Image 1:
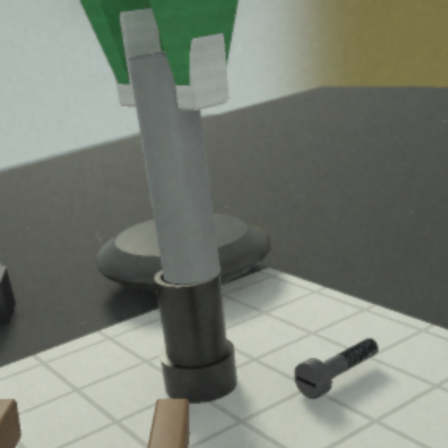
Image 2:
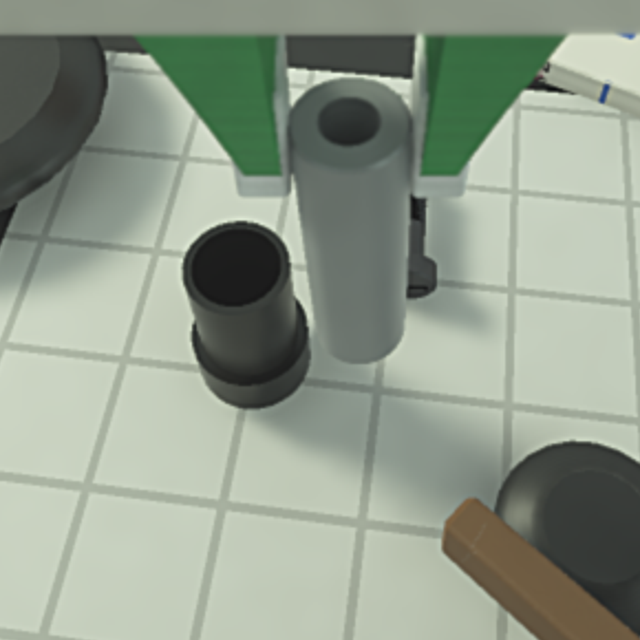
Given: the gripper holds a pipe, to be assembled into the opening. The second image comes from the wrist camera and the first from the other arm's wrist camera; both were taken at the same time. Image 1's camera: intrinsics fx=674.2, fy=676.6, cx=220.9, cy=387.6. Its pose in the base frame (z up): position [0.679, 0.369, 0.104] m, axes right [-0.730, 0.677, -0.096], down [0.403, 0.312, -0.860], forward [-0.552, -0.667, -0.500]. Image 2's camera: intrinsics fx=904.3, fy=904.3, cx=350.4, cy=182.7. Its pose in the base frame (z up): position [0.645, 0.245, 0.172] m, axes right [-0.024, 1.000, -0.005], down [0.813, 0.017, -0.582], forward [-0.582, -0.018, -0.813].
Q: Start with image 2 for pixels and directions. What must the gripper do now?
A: Move the pipe 19.0 mm left and 18.6 mm away from the camera. Then guide it straight in.
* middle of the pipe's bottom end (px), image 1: (191, 273)
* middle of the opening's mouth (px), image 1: (187, 274)
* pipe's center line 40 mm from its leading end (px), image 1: (166, 97)
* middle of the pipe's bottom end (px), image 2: (360, 322)
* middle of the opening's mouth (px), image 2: (236, 266)
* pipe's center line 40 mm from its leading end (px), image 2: (351, 168)
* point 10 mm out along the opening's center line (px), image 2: (229, 235)
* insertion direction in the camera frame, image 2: [0.01, 0.58, 0.81]
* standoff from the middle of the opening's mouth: 9.9 mm
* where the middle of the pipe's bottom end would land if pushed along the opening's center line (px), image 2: (359, 350)
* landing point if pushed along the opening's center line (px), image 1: (196, 310)
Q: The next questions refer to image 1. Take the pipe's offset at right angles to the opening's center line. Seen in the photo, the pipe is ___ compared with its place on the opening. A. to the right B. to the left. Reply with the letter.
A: A
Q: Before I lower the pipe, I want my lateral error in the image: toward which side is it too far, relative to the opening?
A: The right.
